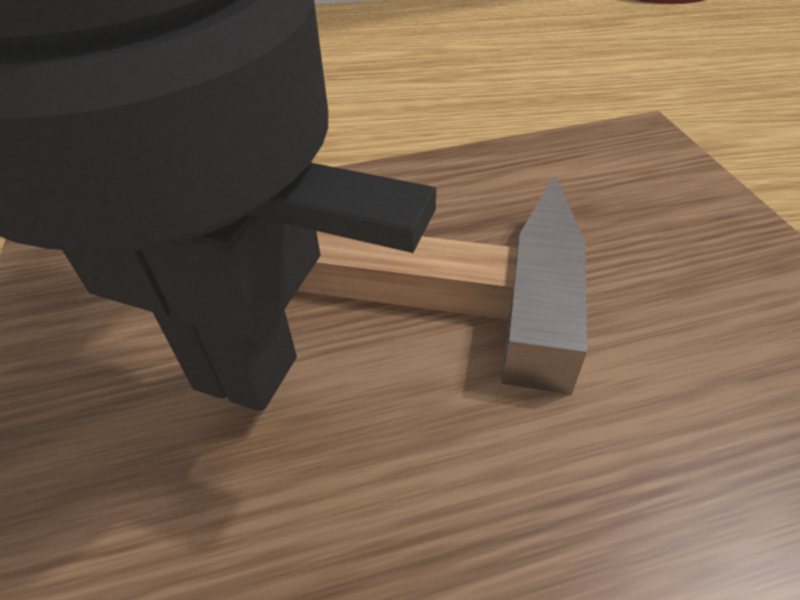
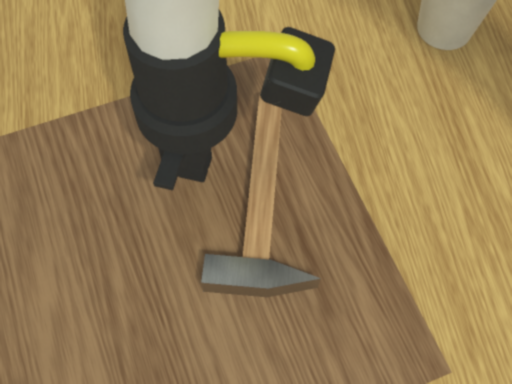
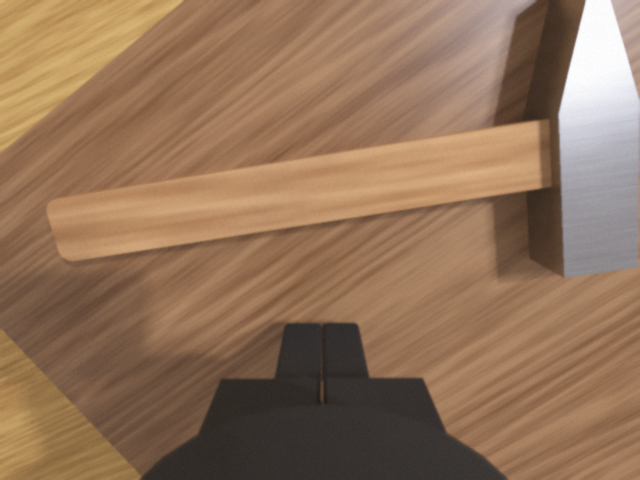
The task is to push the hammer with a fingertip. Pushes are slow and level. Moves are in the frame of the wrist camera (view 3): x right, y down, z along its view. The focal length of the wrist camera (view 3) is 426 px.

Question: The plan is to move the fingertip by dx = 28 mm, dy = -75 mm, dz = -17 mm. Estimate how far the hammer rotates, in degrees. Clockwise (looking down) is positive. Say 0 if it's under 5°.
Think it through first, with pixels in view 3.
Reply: The push goes from (321, 350) to (419, 109).
In view 3, it goes mostly up.
The center of mass is at (546, 160).
The push's line passes left of the center of mass.
Pushing up, left of the center of mass, turns it clockwise.
Answer: 44
